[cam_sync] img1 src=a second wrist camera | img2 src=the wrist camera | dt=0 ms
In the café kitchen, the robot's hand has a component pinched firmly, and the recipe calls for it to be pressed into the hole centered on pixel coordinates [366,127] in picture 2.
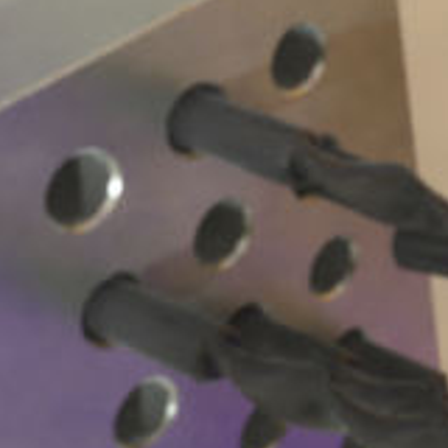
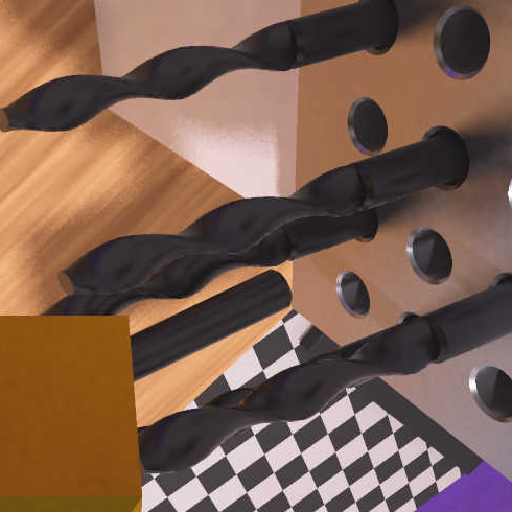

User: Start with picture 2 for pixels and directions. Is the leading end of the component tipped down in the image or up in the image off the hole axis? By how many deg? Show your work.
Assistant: Leading end at [282, 286]
20 mm back along its center line: [143, 353]
If it were straight, that would be at [142, 337]
The difference has a component of 18.0 px down in the image
At about 8.11 px/mm, that's 18.0 / 8.11 = 2.2 mm
Its back end leans asin(2.2 / 20) = 6° that way, so its leading end points up in the image
Final answer: Up, 6 deg
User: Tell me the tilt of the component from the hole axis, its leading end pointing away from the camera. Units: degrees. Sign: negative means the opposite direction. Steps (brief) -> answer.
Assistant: If it were straight, the component would be seen about 61° from end-on
It's seen about 69° from end-on
Its back end leans 69 - 61 = 8° away from the camera, so its leading end points toward the camera
Final answer: -8
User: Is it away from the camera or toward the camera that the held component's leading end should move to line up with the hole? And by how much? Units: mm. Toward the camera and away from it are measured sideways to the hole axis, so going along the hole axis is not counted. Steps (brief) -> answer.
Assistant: Picture 2: leading end at [282, 286], hole at [366, 127]
Picture 1: leading end at [406, 241], hole at [333, 267]
Let g be the gap along the axis, d the offset away from picture 2's camera, and s the offset downward in picture 2
s ≈ 16.1 mm
In picture 2 it looks 14.2 mm out along the axis: 0.79 g + 0.61 d - 0.06 s = 14.2
In picture 1 it looks -4.9 mm across the axis (down is positive): -0.99 d - 0.15 s = -4.9
Solving: g = 17.3 mm, d = 2.5 mm
Final answer: Toward, 2.5 mm
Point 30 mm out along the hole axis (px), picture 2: [161, 189]
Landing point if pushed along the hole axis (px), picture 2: [391, 247]
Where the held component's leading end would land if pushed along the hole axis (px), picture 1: [268, 187]
